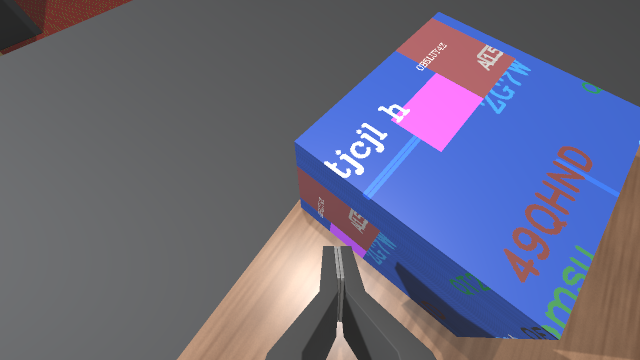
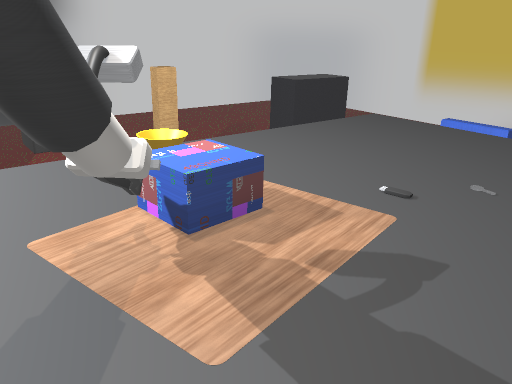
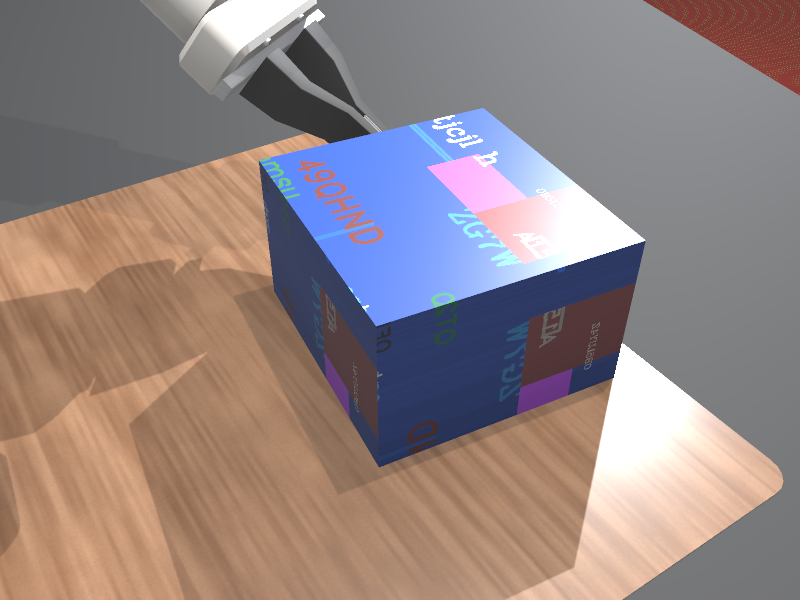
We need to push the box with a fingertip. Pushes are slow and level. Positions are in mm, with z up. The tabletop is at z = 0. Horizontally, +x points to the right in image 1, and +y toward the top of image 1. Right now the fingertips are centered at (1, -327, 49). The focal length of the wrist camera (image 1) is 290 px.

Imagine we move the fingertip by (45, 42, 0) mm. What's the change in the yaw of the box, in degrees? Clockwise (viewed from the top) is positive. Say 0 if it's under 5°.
0

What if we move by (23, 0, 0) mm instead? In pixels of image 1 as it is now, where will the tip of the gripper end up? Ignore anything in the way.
(386, 267)

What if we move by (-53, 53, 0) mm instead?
(234, 165)
